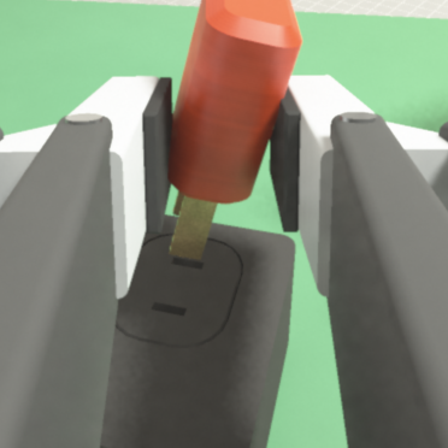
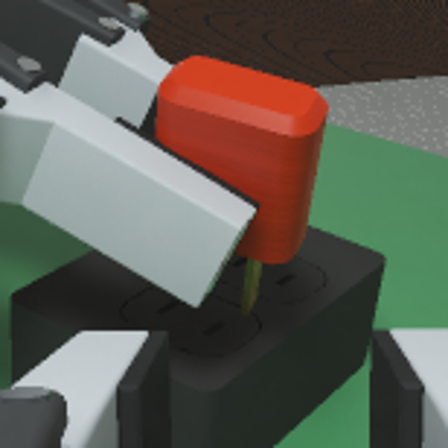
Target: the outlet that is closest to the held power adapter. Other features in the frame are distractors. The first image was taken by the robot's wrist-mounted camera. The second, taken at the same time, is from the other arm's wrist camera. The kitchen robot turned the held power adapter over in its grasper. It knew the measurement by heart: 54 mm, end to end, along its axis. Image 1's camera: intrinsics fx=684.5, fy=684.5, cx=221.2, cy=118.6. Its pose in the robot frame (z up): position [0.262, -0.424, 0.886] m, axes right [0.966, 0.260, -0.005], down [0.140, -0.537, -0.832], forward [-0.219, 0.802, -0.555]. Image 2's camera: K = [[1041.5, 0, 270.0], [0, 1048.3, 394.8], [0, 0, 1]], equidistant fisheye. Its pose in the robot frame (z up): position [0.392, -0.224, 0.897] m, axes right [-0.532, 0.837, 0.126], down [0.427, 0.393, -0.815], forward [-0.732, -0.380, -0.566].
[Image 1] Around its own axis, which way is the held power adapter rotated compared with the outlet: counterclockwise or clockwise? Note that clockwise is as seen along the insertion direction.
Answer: Counterclockwise
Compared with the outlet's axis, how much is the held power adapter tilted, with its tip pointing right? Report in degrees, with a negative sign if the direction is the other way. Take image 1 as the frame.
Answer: -15
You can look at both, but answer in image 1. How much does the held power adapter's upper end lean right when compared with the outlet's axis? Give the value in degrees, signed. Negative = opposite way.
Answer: 15
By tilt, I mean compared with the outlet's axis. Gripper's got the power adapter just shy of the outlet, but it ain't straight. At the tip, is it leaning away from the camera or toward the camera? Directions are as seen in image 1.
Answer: Toward
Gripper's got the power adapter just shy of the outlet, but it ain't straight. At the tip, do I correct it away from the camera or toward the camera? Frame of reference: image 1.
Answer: Away
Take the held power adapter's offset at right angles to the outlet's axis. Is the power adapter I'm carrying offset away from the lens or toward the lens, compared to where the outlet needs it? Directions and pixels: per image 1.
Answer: It's offset away from the lens.
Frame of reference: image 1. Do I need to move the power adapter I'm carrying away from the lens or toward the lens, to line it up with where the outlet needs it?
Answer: I need to move it toward the lens.
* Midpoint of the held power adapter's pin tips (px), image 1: [185, 235]
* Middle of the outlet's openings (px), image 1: [178, 285]
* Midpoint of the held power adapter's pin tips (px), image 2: [220, 298]
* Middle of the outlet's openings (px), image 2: [190, 317]
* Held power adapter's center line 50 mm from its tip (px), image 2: [242, 101]
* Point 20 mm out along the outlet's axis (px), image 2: [199, 235]
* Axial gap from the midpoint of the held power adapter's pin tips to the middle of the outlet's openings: 0.0076 m
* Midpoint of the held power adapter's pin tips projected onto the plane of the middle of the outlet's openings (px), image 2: [216, 328]
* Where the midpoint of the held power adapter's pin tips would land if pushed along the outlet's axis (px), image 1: [186, 261]
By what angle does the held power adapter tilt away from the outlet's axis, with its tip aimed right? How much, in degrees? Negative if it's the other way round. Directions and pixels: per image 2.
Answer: 0
